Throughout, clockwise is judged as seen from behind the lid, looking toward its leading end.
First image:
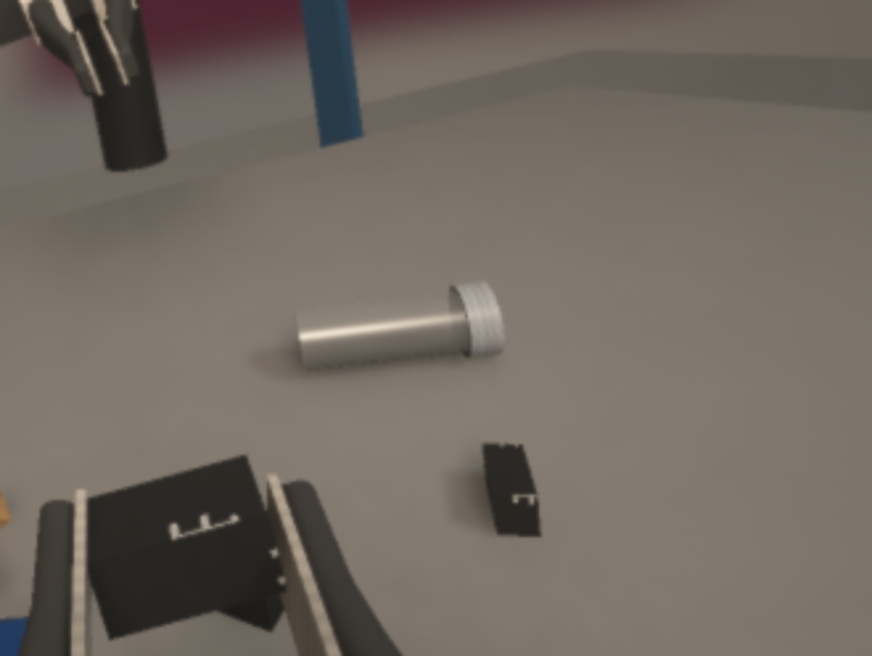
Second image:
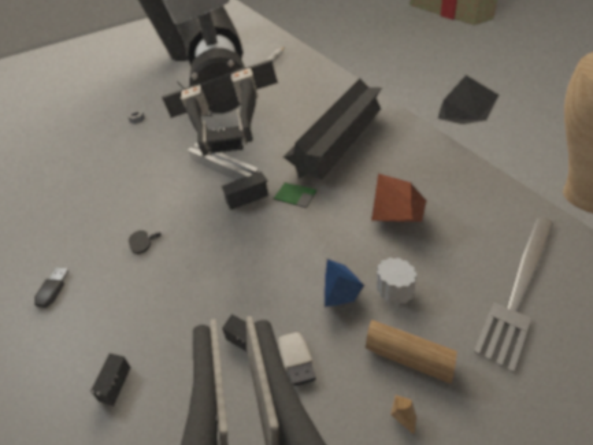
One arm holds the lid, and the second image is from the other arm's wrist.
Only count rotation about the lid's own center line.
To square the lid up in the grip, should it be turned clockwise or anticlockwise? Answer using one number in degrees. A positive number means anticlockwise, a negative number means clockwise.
-12.2
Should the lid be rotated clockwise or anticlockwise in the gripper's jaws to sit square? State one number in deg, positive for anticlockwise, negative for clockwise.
-12.2
